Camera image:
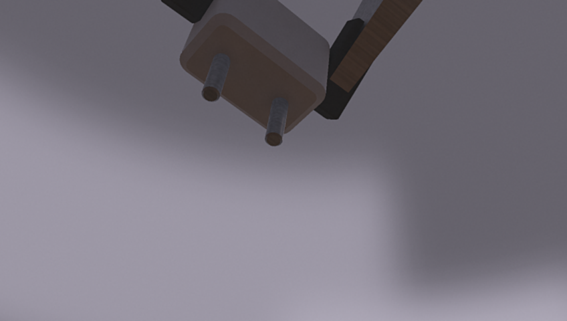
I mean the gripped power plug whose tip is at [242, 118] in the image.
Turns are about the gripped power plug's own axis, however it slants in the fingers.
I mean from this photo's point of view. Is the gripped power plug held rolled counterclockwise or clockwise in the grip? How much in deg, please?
2° clockwise
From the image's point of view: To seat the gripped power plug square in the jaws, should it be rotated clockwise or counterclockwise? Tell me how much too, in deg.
2° counterclockwise
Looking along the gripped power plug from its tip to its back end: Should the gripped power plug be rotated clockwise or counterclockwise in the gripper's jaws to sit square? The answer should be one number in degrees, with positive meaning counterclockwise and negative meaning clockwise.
2
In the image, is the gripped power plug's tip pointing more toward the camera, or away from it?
Toward
